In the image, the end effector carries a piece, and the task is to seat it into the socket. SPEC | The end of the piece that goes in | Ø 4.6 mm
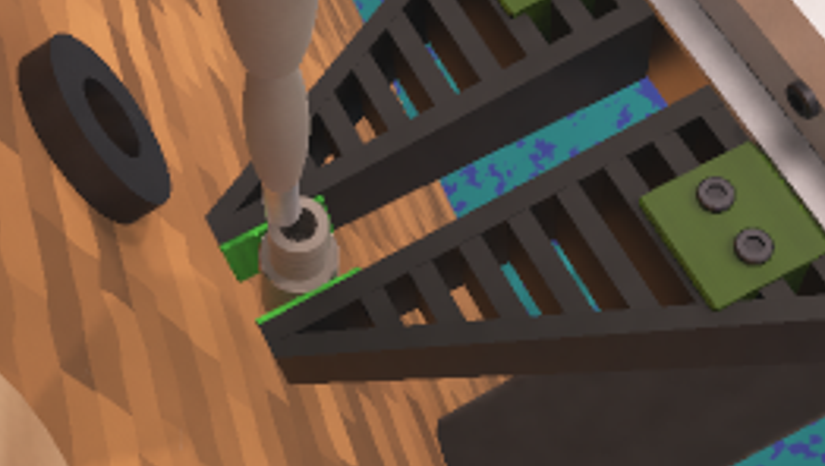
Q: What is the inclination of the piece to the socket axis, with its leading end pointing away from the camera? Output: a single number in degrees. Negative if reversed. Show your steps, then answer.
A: Leading end at (282, 211)
30 mm back along its center line: (274, 91)
If it were straight, that would be at (278, 94)
The difference has a component of 2.5 px farther from the camera
At about 7.85 px/mm, that's 2.5 / 7.85 = 0.3 mm
Its rear end leans asin(0.3 / 30) = 1° that way, so its leading end points closer to the camera
Final answer: -1
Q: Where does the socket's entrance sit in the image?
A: (298, 224)
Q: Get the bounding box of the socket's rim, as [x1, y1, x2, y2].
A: [278, 206, 317, 241]
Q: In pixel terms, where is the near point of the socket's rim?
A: (298, 241)
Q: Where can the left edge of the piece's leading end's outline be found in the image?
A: (264, 212)
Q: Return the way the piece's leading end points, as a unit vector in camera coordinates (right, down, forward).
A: [0.06, 0.53, 0.84]
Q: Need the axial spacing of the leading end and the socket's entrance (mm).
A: 1.8 mm
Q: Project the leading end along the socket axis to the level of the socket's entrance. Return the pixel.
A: (282, 217)
